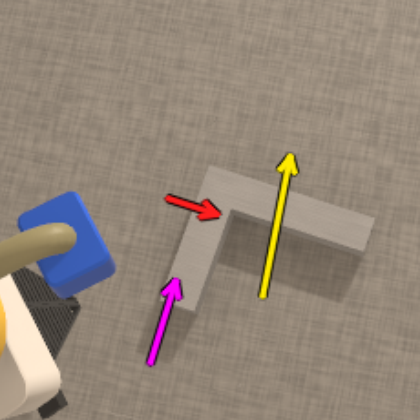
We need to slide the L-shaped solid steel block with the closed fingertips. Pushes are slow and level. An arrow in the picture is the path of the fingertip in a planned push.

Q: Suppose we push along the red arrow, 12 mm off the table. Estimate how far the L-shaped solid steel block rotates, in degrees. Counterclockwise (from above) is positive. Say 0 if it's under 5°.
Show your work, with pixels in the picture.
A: The push goes from (168, 198) to (216, 214).
In the picture, it goes mostly right.
The center of mass is at (252, 228).
The push's line passes through the center of mass.
Pushing right, through the center of mass, slides it with almost no turn.
Answer: 0
